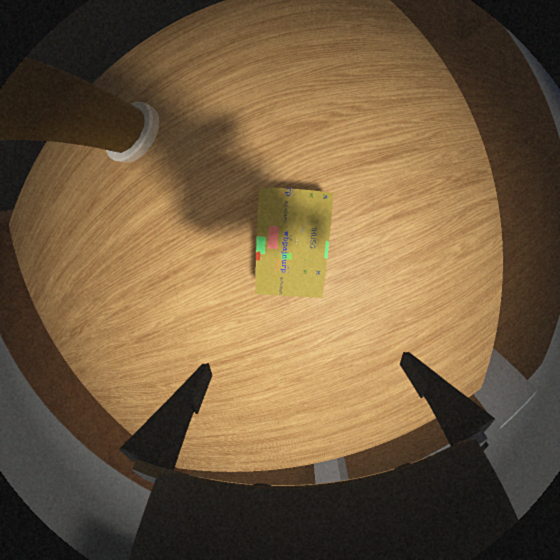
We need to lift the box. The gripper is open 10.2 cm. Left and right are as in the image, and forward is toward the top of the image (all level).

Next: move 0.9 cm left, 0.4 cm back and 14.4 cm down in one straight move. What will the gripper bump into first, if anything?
Nothing

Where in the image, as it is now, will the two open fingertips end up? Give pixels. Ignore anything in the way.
[242, 283] and [331, 280]

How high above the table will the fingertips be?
2.5 cm

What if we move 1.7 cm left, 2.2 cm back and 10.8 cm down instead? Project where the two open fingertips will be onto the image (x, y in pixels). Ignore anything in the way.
[229, 311] and [330, 308]

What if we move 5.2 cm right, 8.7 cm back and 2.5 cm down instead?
[299, 422] and [407, 405]
